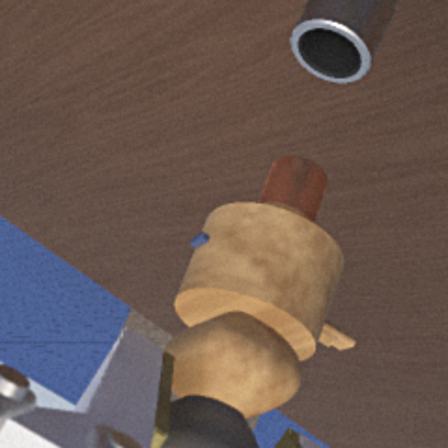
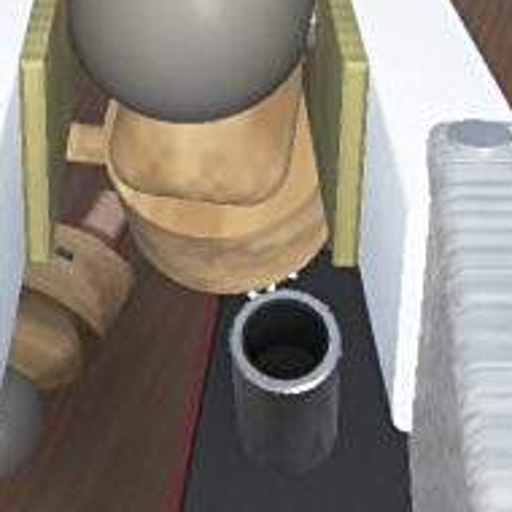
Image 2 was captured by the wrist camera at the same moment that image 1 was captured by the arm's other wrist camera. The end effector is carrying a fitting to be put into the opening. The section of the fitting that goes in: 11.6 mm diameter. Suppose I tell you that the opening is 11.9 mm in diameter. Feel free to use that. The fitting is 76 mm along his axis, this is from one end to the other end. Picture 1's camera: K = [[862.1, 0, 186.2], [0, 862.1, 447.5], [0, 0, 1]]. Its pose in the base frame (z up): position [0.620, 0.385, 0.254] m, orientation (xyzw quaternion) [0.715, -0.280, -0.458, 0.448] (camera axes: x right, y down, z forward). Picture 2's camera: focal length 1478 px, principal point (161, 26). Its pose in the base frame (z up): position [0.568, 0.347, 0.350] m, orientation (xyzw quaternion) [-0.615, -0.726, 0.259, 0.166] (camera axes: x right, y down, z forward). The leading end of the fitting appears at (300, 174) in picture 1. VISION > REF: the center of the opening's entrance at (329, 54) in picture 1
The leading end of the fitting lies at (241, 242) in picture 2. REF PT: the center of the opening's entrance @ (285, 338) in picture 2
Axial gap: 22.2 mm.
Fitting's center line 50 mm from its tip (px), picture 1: (216, 404)
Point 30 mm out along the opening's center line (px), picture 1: (269, 184)
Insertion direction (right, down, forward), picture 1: [0.40, -0.90, 0.18]
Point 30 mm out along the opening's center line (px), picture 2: (282, 245)
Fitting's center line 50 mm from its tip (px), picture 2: (203, 63)
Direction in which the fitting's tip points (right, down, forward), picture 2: [0.13, 0.51, 0.85]
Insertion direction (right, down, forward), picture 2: [0.08, 0.58, 0.81]
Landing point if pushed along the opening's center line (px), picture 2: (246, 310)
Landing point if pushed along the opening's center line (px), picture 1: (342, 80)
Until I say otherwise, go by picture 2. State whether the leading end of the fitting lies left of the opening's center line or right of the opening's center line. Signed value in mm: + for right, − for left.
-5.5
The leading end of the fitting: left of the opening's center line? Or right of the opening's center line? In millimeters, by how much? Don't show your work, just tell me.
Left, 5.5 mm
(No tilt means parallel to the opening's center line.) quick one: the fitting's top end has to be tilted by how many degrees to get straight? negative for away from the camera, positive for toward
-4°
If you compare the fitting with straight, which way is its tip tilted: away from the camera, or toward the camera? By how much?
Away from the camera, 4 degrees
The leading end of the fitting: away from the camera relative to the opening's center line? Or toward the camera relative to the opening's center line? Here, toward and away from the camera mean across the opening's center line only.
Away
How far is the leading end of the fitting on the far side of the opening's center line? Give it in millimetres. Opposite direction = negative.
4.6
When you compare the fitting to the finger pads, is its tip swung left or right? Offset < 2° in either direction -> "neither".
Right
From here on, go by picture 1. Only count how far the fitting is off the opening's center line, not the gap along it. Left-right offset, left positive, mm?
-4.5 mm
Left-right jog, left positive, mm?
4.5 mm
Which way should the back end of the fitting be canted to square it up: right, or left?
It should be canted left.
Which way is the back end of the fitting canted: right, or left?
It's canted right.
